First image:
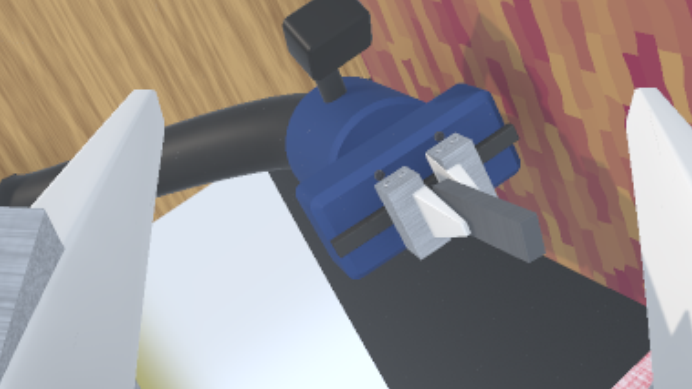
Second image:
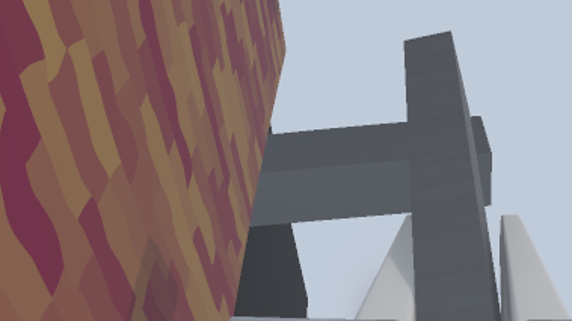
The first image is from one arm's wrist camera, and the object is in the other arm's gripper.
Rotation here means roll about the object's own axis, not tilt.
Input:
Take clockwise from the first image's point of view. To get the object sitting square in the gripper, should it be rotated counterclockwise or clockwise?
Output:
Counterclockwise
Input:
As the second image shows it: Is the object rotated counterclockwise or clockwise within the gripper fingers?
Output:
Counterclockwise
